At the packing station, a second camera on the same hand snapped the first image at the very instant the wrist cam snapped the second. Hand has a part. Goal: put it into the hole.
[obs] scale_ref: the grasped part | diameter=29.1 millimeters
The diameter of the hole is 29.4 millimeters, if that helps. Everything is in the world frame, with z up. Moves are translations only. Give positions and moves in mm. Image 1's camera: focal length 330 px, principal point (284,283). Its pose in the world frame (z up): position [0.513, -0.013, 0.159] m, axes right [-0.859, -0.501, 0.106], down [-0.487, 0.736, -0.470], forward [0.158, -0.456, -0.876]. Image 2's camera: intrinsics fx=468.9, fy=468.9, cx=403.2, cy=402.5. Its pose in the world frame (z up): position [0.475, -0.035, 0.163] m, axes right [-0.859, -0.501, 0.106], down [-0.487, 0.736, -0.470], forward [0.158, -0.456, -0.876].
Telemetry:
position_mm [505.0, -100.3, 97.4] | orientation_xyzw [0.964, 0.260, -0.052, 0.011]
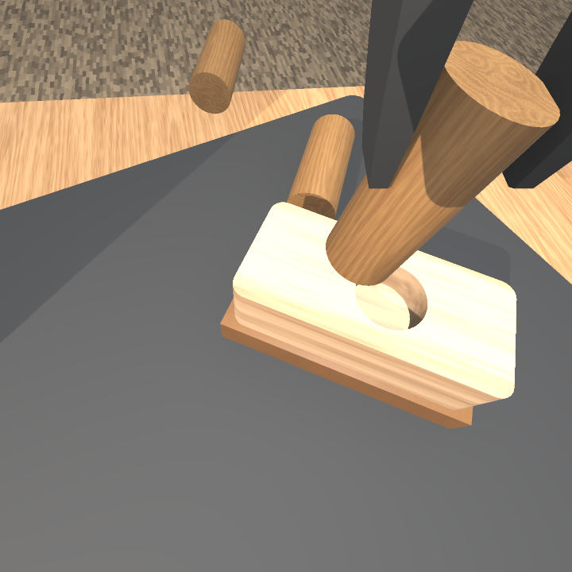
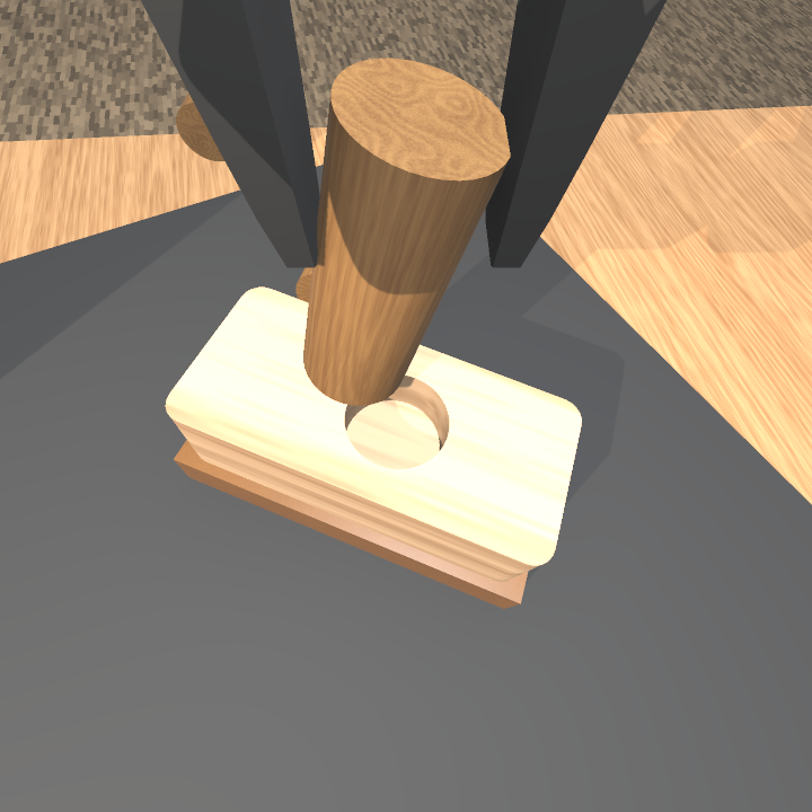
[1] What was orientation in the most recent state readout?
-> [0.964, 0.260, -0.052, 0.011]

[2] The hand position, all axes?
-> [505.0, -100.3, 97.4]

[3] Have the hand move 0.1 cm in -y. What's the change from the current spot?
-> [0.0, -1.0, 0.0]
